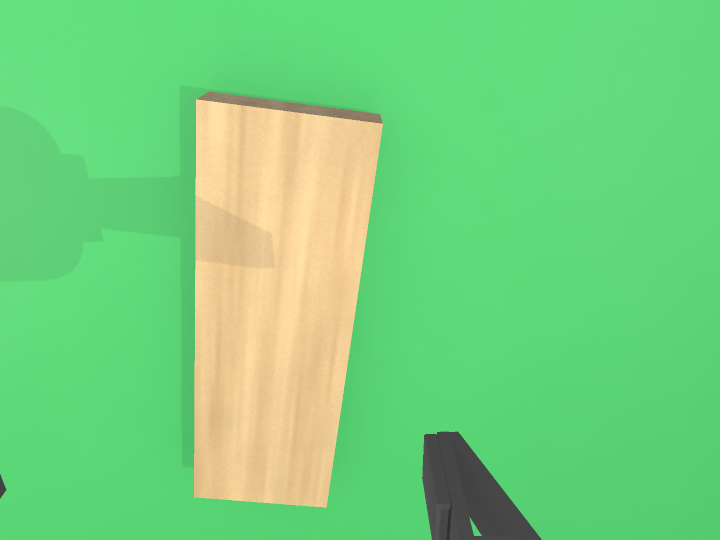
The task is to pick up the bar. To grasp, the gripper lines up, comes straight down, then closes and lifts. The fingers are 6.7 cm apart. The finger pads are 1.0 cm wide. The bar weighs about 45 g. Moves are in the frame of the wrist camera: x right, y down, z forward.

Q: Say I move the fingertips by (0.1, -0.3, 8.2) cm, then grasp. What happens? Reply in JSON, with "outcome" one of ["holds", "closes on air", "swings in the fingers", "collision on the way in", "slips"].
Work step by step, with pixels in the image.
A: Open fingertips: (177, 361) and (396, 356)
Their height above the table: 0.6 cm
Way in: clear.
The fingers overlap it by 0.7 cm from their tips.
Width at the pads: 4.5 cm
Once gripped, the pads press on it about 5° from head-on.
Weight: about 45 g
Center of mass: (275, 328), 1.2 cm horizontally from the middle of where it's gripped
The pads can hold that.
Answer: {"outcome": "holds"}

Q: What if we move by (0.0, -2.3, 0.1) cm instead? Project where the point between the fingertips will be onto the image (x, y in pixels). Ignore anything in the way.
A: (213, 313)

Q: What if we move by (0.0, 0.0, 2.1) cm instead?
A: (241, 423)

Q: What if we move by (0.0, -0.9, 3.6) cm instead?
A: (254, 365)

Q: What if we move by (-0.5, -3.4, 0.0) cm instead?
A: (183, 249)

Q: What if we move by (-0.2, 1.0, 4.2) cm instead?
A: (252, 444)

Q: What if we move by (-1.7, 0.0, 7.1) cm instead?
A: (217, 375)

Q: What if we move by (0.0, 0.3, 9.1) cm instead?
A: (287, 371)

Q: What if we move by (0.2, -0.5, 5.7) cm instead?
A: (278, 366)
